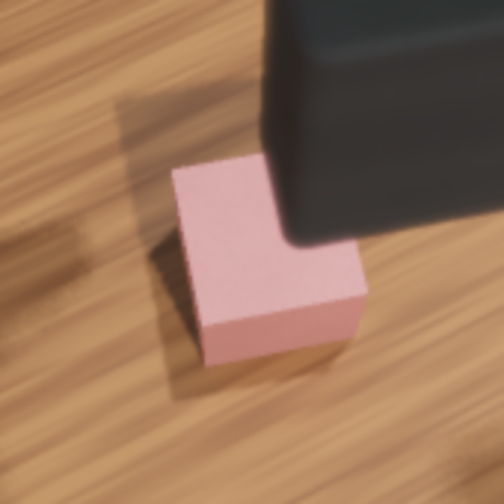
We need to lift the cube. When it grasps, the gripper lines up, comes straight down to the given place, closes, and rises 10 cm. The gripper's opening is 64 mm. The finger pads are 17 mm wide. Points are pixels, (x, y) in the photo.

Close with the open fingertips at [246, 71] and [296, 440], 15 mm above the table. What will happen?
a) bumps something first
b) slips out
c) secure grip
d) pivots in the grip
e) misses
c
